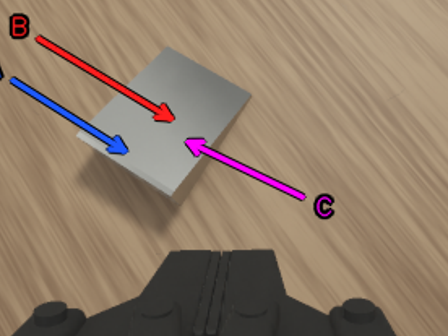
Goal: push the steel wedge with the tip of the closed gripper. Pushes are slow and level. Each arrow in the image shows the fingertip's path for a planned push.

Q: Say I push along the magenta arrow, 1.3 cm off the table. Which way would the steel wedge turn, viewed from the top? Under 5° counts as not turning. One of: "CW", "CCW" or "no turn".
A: no turn
